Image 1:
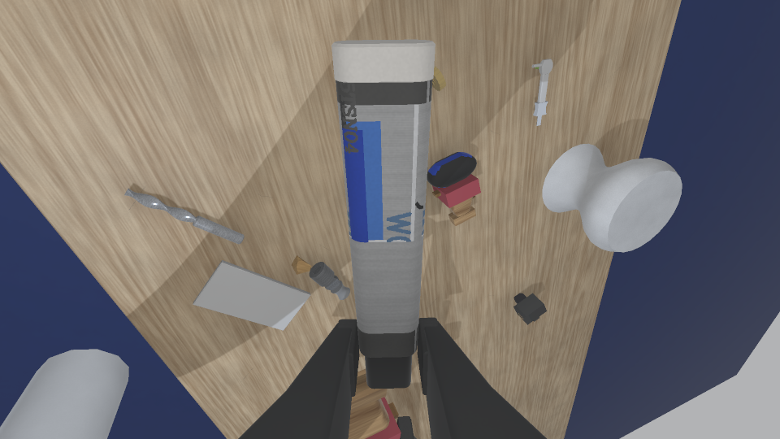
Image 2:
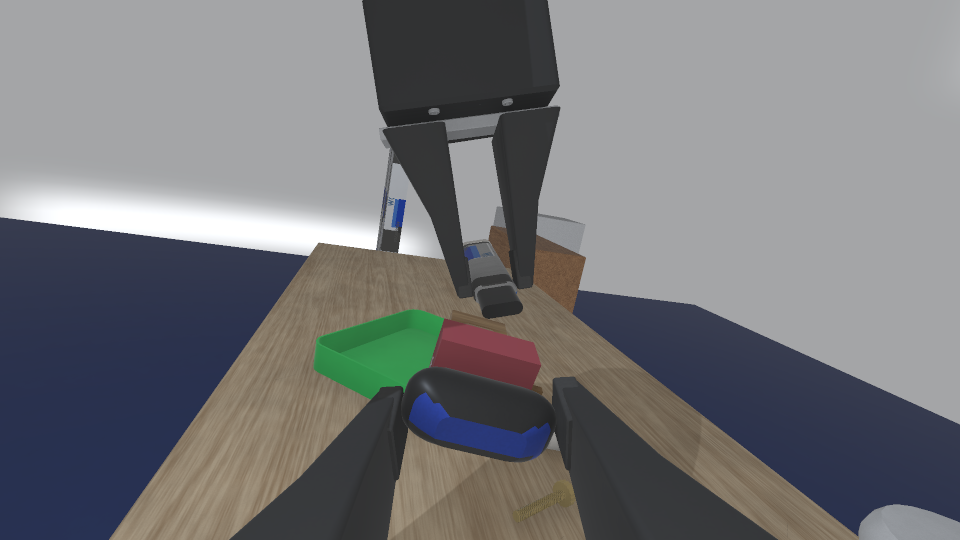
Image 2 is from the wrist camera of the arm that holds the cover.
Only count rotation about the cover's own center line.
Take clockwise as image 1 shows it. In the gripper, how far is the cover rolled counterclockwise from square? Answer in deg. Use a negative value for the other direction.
20

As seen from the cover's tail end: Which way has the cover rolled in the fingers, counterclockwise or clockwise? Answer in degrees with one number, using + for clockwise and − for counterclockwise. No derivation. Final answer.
20

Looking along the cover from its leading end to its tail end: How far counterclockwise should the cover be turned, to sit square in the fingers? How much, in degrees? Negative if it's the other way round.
-20

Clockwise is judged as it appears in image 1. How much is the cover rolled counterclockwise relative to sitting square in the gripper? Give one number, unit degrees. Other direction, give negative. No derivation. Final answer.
20
